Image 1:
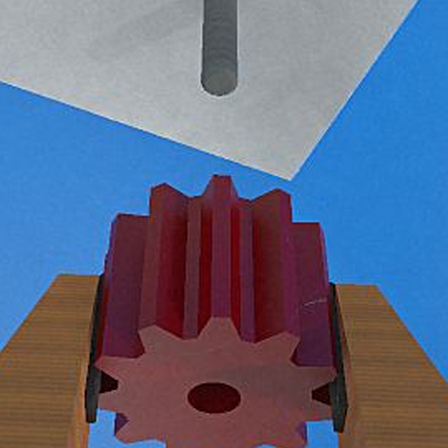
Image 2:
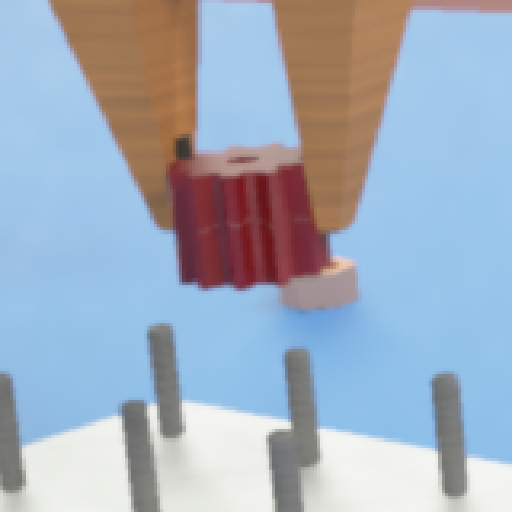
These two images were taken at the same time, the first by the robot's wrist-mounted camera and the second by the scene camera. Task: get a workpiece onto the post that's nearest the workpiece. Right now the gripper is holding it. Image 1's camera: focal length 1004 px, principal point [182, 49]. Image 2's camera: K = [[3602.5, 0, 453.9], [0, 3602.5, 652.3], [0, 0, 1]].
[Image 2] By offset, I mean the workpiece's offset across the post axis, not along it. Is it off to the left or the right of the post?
left
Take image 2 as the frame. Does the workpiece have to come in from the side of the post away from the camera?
No
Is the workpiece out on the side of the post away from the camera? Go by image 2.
No
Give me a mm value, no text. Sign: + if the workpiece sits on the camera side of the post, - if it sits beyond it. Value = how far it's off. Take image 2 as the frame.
2.1
